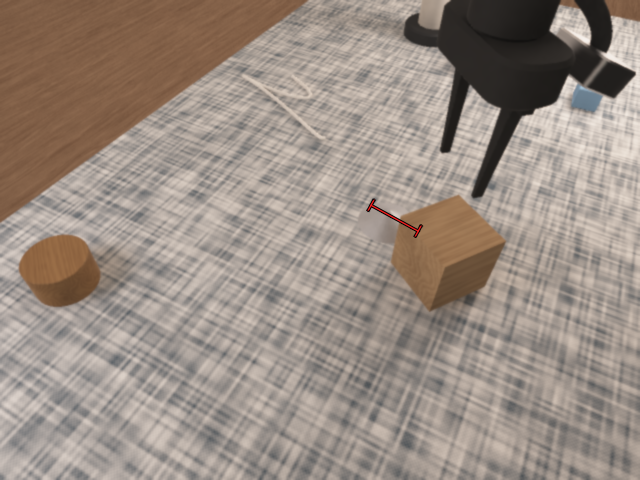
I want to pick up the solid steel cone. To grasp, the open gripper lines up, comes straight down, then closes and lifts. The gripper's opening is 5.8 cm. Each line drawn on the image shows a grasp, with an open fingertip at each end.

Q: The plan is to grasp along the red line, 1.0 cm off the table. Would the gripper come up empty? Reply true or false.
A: true
